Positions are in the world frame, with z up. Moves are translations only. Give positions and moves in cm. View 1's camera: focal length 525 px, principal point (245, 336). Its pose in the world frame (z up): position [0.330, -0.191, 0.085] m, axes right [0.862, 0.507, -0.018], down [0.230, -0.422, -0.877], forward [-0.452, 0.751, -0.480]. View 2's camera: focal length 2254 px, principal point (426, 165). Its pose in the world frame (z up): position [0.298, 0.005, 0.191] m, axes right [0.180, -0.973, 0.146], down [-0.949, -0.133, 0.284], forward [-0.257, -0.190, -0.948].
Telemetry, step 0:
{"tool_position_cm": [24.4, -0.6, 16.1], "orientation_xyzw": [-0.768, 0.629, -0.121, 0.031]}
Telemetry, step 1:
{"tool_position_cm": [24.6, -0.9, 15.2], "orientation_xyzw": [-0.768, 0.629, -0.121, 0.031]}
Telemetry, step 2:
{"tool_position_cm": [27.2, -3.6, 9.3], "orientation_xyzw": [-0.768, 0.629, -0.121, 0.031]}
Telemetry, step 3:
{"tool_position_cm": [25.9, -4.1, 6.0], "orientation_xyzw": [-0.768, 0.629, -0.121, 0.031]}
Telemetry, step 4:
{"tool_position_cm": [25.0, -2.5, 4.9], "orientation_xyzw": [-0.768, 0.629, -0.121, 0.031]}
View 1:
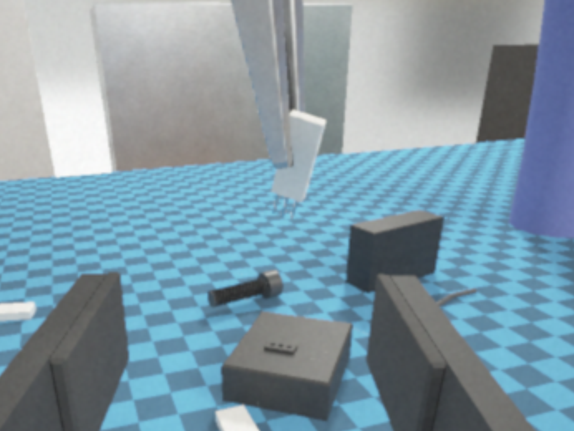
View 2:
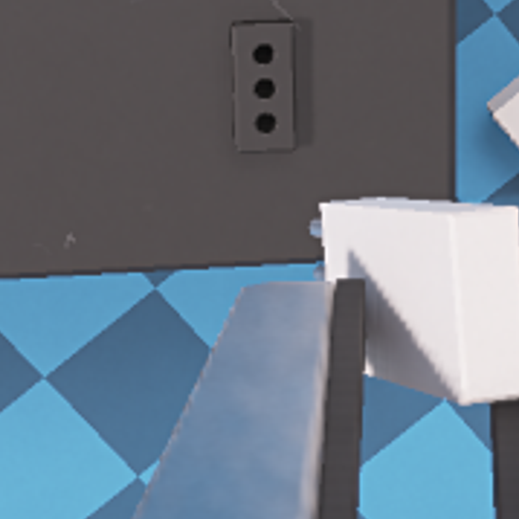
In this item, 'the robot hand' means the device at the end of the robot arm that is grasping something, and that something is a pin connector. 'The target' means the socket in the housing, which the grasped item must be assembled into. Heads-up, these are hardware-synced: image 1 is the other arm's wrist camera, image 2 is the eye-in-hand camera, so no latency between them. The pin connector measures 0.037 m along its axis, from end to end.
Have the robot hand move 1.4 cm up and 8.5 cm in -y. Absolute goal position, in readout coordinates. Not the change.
[25.0, -11.0, 6.3]
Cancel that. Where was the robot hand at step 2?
[27.2, -3.6, 9.3]
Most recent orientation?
[-0.768, 0.629, -0.121, 0.031]
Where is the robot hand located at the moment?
[25.0, -2.5, 4.9]
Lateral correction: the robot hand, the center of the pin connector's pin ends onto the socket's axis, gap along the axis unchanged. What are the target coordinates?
[25.0, -2.5, 4.9]
